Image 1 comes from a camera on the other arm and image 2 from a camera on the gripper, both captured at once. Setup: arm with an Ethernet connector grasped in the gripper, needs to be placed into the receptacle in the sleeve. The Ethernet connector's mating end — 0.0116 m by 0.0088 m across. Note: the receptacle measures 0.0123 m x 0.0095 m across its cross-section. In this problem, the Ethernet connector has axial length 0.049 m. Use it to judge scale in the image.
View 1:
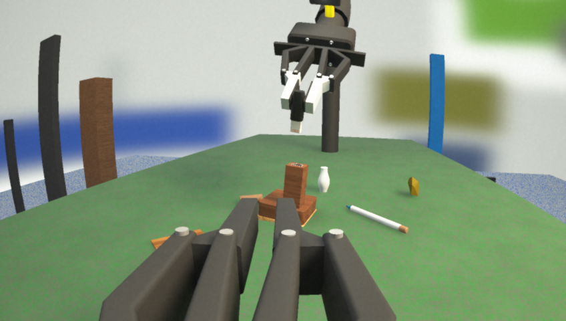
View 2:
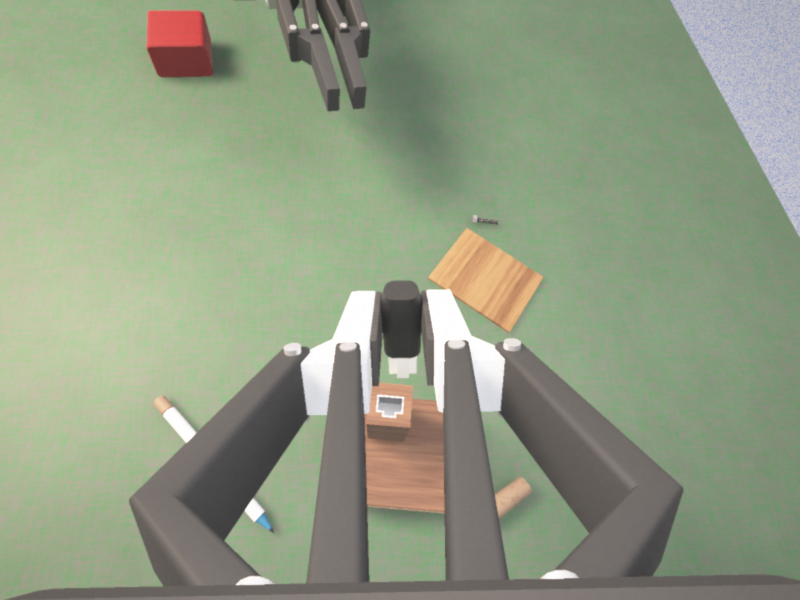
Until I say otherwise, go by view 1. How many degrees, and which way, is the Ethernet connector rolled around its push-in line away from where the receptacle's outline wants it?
5.0° counterclockwise.
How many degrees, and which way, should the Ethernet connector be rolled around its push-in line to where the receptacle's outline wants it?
5.0° clockwise.
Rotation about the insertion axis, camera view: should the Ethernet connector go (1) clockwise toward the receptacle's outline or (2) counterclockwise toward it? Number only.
1
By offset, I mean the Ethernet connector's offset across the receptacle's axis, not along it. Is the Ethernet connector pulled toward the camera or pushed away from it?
pulled
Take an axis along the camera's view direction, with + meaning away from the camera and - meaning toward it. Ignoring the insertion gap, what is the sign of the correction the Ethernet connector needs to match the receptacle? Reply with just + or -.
+
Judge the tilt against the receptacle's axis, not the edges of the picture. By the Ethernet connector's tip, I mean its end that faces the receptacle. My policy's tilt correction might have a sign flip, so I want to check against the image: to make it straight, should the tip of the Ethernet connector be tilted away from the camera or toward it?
The tip should be tilted toward the camera.
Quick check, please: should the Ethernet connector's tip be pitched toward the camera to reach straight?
Yes
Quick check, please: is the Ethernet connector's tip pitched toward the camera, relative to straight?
No
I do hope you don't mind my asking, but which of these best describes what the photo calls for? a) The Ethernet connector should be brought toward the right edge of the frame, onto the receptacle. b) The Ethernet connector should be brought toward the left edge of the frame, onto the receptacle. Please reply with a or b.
a
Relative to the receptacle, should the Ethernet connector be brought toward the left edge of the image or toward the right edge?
It should be brought toward the right edge.
